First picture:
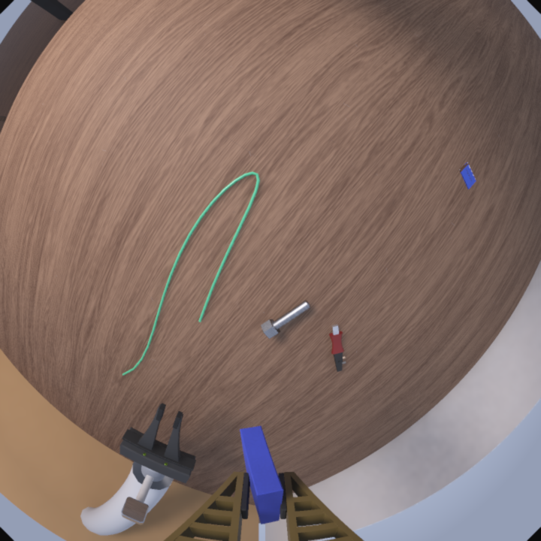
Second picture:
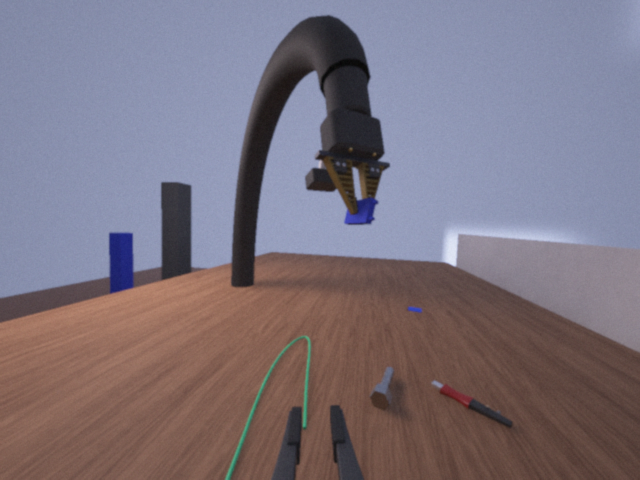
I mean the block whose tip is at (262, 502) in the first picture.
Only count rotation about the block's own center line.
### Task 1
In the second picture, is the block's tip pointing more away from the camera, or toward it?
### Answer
toward
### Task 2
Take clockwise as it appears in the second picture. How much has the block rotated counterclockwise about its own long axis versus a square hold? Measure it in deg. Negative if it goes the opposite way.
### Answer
-14
